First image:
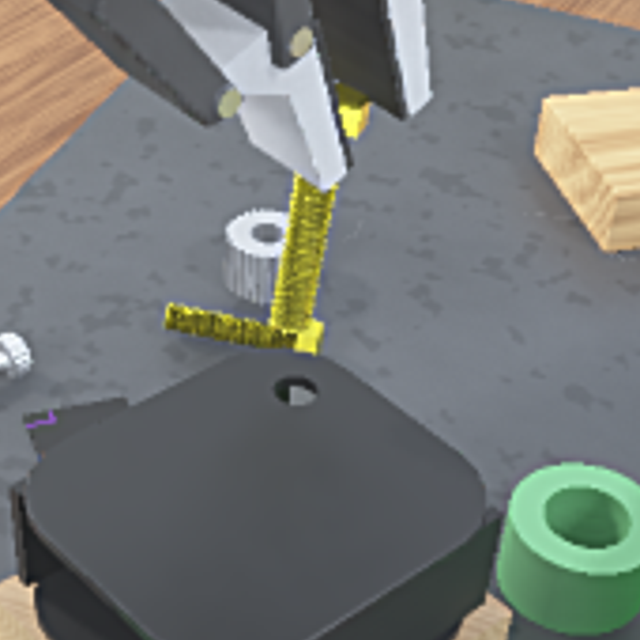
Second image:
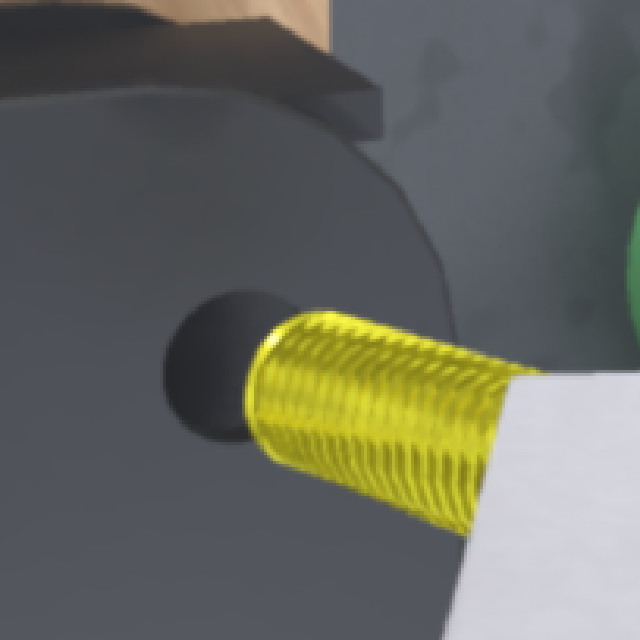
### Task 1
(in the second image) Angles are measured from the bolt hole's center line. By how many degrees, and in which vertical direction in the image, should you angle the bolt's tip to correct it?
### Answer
5° up
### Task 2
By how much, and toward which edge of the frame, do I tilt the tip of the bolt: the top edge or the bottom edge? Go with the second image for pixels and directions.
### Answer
5° toward the top edge
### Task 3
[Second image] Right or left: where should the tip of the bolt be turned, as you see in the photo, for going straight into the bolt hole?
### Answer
right
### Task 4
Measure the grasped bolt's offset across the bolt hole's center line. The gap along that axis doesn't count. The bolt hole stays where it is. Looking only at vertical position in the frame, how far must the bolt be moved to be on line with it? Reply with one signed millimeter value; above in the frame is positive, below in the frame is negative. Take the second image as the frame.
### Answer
-3.1 mm
